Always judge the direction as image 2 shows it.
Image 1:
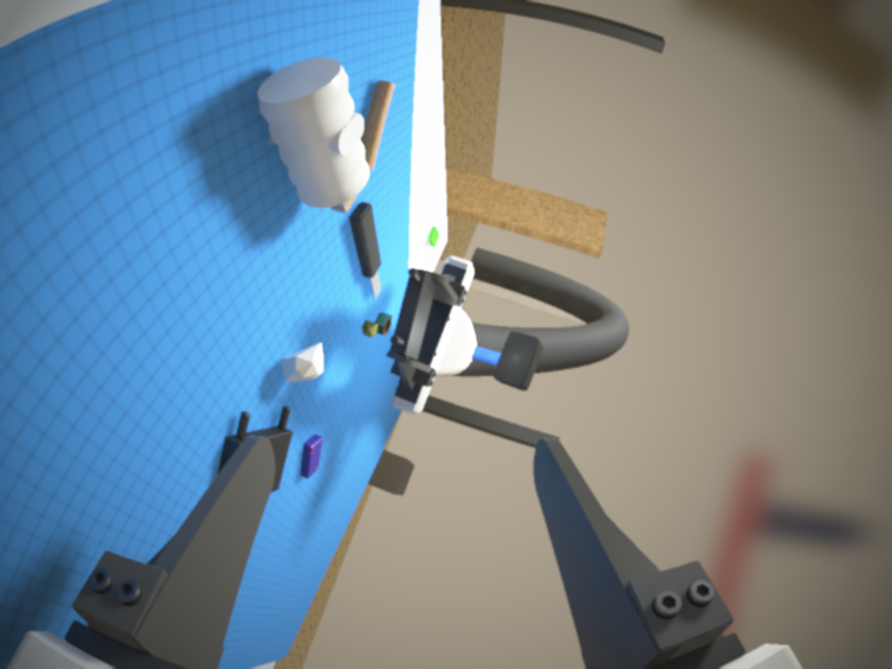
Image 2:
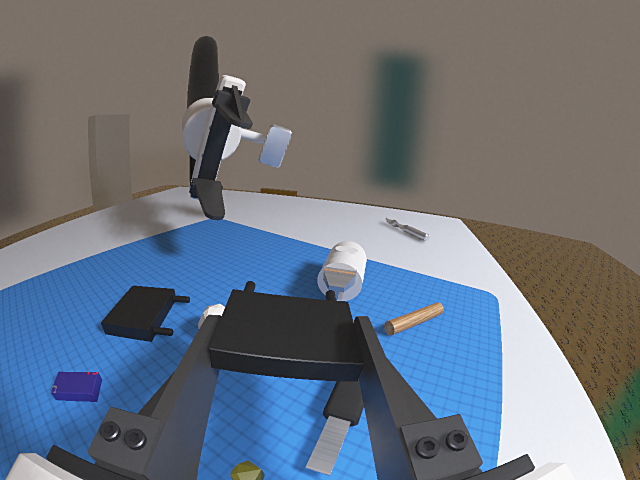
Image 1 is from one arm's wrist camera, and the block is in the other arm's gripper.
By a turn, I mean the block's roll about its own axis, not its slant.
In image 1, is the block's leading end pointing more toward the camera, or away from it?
toward
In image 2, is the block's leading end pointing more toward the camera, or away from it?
away
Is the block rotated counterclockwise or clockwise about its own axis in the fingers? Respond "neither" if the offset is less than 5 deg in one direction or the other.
clockwise
